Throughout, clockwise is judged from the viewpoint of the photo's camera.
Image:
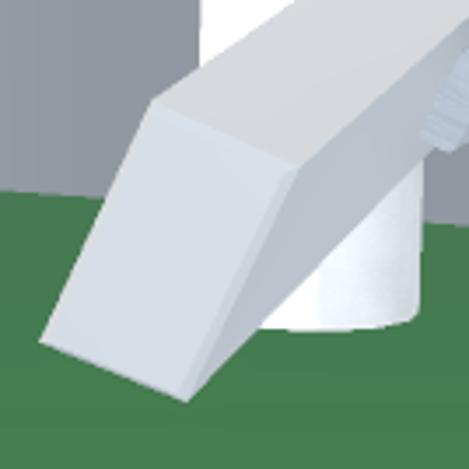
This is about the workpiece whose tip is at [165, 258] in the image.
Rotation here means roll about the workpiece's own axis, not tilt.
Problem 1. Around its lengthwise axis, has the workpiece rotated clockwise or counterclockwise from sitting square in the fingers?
Counterclockwise
